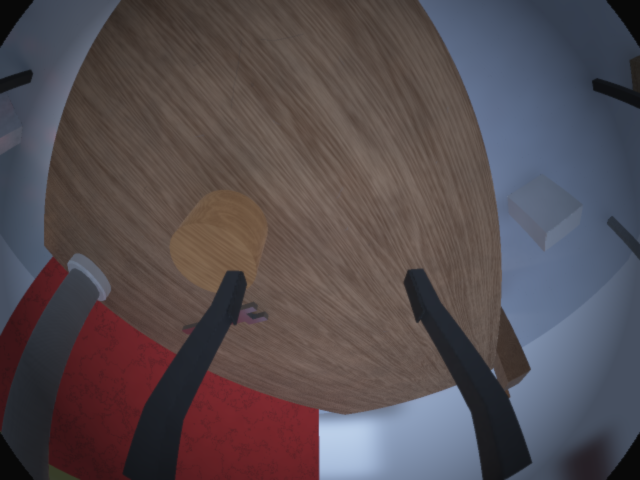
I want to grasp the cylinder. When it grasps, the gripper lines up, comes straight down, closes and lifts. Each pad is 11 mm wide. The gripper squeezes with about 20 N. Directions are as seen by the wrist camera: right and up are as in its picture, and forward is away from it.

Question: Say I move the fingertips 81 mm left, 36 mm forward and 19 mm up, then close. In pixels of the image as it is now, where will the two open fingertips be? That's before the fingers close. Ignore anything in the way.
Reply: (170, 243) and (277, 242)

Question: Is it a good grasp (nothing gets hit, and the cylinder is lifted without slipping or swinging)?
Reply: Yes.
